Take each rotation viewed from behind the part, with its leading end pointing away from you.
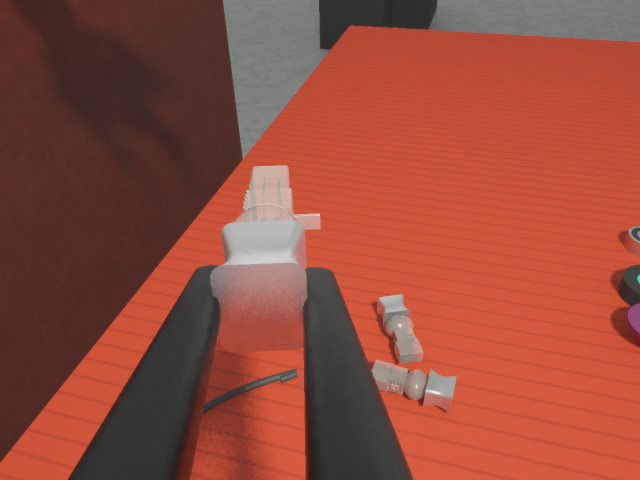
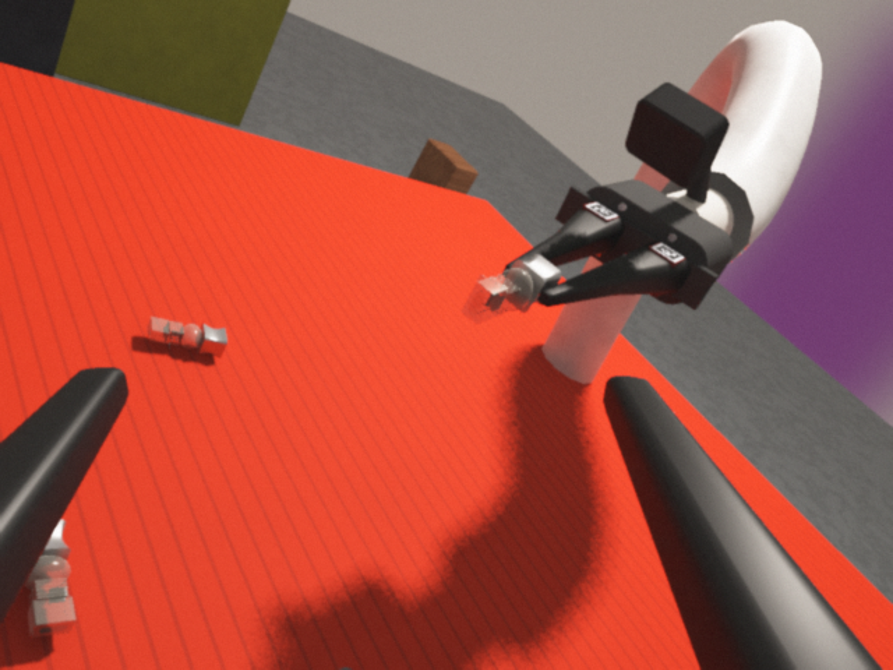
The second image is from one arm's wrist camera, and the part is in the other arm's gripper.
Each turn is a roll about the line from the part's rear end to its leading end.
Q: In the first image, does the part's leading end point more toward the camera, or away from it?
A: Away
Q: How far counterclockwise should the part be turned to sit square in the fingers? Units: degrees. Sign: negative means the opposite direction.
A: -4
